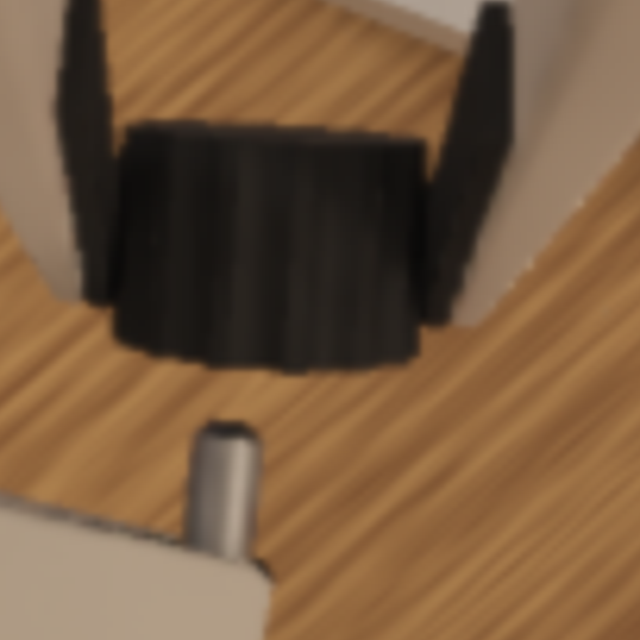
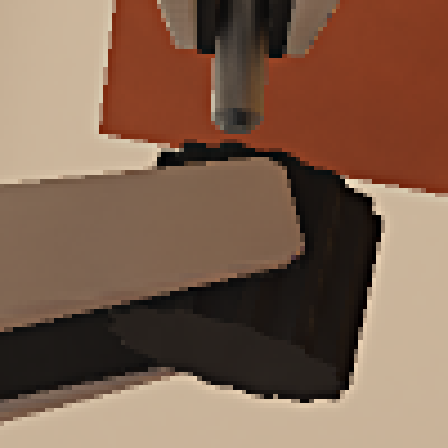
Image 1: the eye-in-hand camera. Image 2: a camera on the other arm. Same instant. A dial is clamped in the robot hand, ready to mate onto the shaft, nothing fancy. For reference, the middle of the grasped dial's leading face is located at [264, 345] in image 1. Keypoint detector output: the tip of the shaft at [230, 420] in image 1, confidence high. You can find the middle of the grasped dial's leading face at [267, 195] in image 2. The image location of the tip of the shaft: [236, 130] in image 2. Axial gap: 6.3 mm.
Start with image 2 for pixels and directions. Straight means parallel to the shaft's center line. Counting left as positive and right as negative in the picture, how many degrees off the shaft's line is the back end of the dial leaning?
12°

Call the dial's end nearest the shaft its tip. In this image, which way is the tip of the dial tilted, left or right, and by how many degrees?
Right, 12 degrees

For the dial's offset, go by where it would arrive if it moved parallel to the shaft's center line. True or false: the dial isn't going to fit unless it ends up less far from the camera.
True

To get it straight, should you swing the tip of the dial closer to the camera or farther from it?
closer

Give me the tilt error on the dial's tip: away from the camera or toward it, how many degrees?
Away from the camera, 4°

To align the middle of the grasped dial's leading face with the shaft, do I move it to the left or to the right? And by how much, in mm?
4 mm left

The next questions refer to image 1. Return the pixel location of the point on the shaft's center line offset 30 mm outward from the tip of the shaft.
[270, 52]

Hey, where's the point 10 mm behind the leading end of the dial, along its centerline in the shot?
[271, 223]

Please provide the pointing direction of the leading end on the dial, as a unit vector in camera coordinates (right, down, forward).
[-0.05, 1.00, -0.01]

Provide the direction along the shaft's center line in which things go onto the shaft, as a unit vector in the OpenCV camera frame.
[-0.11, 0.97, -0.22]

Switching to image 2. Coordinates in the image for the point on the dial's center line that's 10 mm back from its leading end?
[244, 284]

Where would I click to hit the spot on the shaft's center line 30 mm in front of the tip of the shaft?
[220, 424]

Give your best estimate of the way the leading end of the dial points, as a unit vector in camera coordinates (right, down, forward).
[0.26, -0.79, 0.55]

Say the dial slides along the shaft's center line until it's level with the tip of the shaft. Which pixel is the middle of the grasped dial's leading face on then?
[269, 139]

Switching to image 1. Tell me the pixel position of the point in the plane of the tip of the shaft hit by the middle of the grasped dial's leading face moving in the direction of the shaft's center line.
[256, 423]

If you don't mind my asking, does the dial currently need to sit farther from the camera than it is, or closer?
closer
